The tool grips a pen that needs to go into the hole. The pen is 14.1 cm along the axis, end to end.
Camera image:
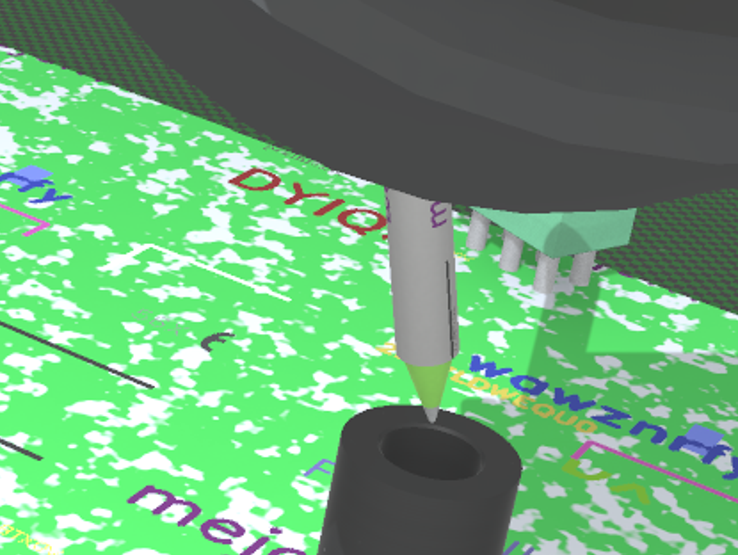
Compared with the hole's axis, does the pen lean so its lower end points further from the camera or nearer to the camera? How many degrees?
Further, 8 degrees

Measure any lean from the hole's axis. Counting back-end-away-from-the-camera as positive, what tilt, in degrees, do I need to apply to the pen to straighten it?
8 degrees

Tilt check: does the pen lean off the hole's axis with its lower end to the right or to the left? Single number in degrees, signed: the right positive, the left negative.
13

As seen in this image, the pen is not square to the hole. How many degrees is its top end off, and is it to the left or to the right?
13 degrees, to the left

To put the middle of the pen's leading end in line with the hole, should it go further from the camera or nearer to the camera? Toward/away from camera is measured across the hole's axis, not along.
Nearer

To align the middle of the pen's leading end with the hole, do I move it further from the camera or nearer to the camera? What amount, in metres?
Nearer, 0.0031 m
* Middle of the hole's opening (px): [431, 450]
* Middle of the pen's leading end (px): [432, 420]
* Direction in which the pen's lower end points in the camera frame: [0.07, 0.88, 0.46]
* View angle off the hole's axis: 61 degrees
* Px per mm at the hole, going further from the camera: 3.5
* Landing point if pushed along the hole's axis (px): [428, 438]
